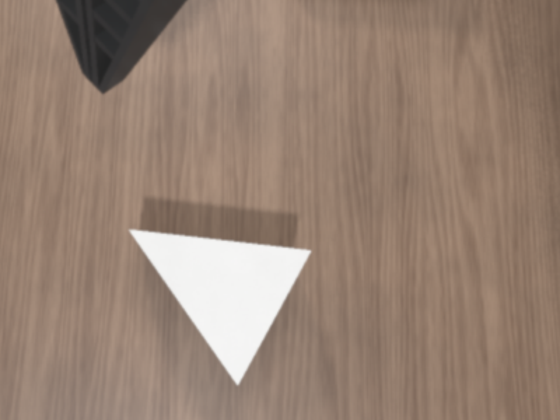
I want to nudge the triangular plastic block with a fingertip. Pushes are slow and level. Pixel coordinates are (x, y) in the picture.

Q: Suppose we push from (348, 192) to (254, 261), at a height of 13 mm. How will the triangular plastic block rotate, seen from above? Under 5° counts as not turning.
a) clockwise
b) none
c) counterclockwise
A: a
